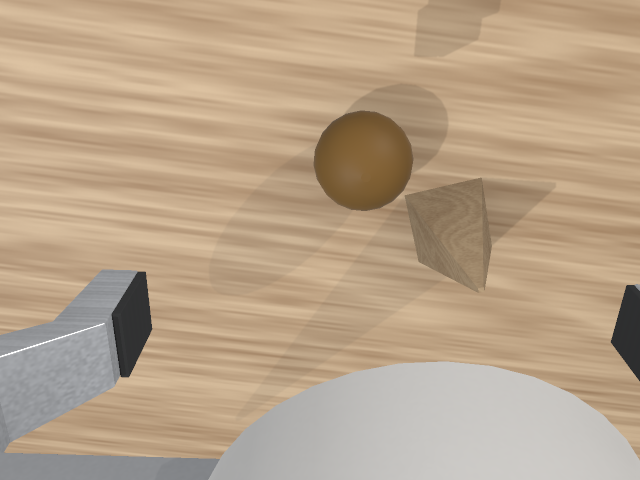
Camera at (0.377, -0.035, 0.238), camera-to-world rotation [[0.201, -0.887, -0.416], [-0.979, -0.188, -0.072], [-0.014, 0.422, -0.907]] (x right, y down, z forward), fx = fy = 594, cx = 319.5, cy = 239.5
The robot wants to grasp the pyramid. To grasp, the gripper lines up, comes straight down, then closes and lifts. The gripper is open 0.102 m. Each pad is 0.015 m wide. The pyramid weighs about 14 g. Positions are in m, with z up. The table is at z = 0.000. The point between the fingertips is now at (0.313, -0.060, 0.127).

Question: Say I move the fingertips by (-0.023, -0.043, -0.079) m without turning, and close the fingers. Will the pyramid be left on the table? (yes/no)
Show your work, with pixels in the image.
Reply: Open fingertips: (323, 264) and (606, 271)
Their height above the table: 0.047 m
Way in: clear.
The fingers overlap it by 0.013 m from their tips.
Width at the pads: 0.010 m
Once gripped, the pads press on it about 15° from head-on.
Weight: about 14 g
Center of mass: (456, 236), 0.000 m horizontally from the middle of where it's gripped
The pads can hold that.
Answer: no
